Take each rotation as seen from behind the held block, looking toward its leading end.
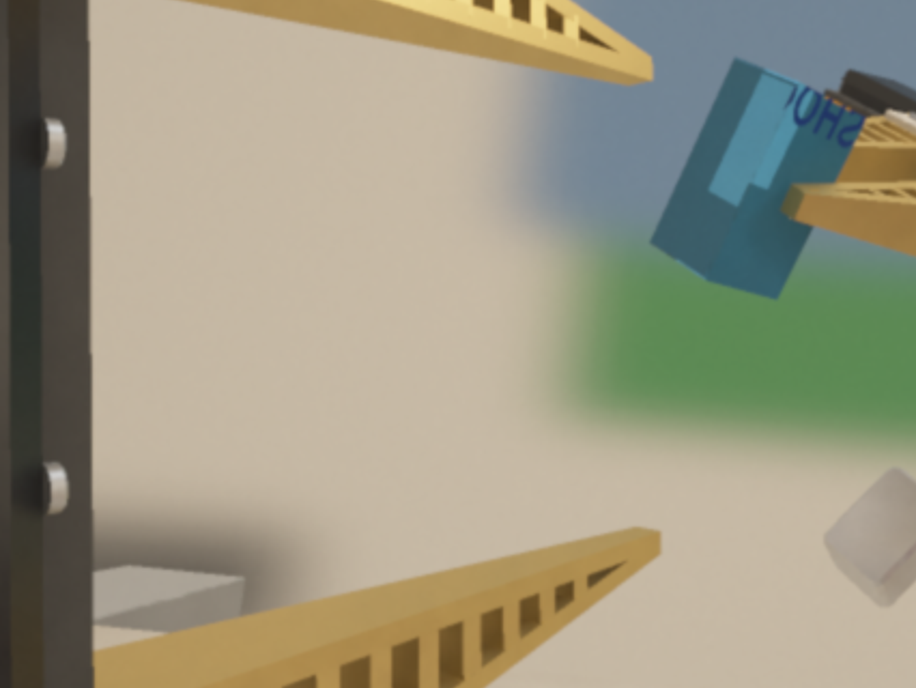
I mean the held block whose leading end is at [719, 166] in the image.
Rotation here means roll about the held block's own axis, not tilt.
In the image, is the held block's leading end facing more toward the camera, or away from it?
Toward
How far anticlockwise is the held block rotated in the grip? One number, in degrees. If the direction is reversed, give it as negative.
-4.6
